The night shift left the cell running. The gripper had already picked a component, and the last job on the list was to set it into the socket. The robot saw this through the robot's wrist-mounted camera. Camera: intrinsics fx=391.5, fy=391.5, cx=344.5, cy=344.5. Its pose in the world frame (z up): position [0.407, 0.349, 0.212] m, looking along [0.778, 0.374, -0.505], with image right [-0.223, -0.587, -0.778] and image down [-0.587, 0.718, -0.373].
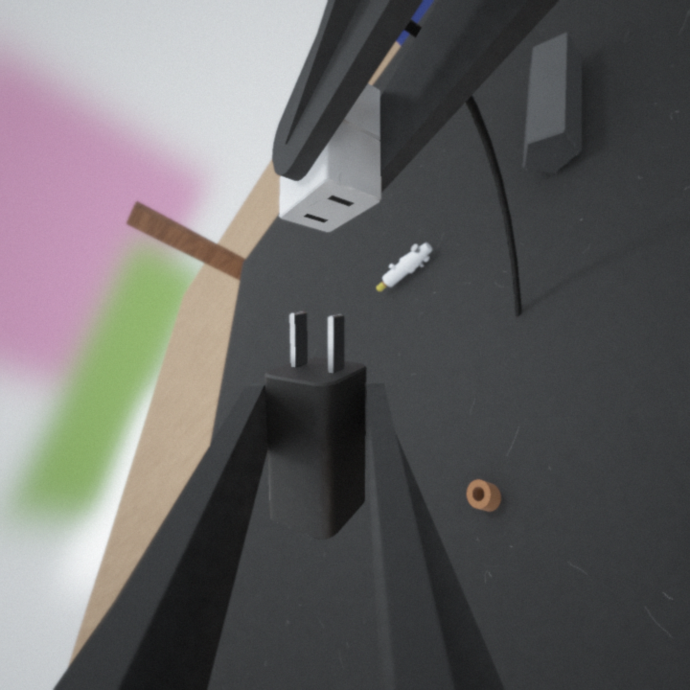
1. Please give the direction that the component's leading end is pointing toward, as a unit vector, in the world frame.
[0.43, -0.78, 0.46]

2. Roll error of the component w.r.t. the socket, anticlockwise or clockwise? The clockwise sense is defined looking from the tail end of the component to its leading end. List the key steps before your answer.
Across its leading end, its midline runs from (296, 312) to (339, 315)
Matched to the socket, that would run from (304, 311) to (331, 316)
So it's rolled about 25° clockwise
Answer: clockwise

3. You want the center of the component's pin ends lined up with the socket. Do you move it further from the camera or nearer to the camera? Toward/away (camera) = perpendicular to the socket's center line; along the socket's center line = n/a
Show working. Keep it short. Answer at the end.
Leading end at (317, 313), socket at (327, 210)
Gap along the axis ≈ 28.6 mm
Pushed straight in, it lands at (318, 216)
Its miss has a component of 7.0 px further from the camera
Scale that way ≈ 1.61 px/mm
Offset = 7.0 / 1.61 = 4.3 mm
Answer: nearer

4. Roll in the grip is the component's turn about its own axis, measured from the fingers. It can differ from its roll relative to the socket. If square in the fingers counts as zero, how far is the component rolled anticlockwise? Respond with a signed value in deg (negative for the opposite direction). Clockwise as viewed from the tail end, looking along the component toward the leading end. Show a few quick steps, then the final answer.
Across its leading end, its midline runs from (296, 312) to (339, 315)
Square in the fingers, that would run from (291, 313) to (342, 313)
So it's rolled about 29° anticlockwise
Answer: +29

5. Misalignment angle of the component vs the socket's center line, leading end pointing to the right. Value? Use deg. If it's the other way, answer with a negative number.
-1

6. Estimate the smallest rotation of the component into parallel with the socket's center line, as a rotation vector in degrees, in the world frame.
[4, 11, 14]

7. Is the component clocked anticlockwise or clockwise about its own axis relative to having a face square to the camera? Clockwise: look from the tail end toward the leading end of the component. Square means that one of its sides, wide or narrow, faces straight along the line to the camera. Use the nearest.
anticlockwise

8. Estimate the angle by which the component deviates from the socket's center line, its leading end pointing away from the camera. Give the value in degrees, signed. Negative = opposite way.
-18

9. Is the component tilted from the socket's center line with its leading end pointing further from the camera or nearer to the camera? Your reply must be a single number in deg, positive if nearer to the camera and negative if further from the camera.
+18

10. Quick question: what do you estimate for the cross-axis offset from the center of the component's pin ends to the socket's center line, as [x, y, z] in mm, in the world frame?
[-3.6, -3.7, 0.0]

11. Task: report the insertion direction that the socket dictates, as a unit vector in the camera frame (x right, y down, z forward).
[0.00, -0.99, 0.13]

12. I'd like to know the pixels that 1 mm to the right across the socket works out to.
3.6

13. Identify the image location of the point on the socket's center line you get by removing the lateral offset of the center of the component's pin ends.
(327, 310)
